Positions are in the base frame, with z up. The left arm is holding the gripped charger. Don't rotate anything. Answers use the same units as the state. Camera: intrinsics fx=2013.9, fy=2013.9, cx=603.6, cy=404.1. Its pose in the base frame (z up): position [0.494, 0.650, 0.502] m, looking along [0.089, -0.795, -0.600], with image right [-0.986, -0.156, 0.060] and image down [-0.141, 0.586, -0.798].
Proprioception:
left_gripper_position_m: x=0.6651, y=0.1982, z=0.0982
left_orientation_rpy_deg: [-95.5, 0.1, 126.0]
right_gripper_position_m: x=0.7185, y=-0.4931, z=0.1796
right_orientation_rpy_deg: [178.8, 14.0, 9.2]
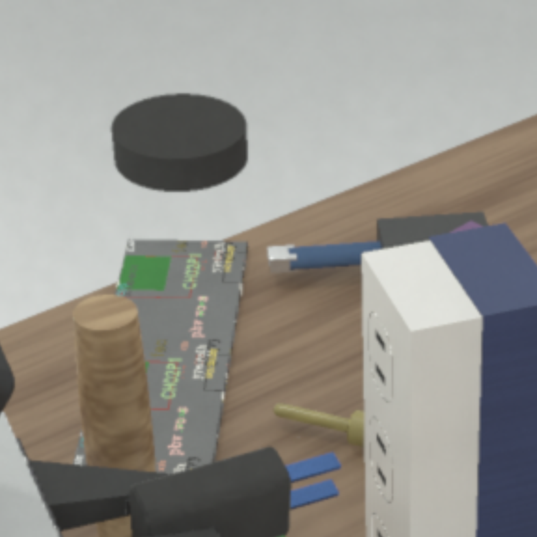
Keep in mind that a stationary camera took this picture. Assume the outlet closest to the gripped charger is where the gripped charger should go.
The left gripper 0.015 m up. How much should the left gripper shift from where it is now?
x=0.0000, y=0.0000, z=0.0150
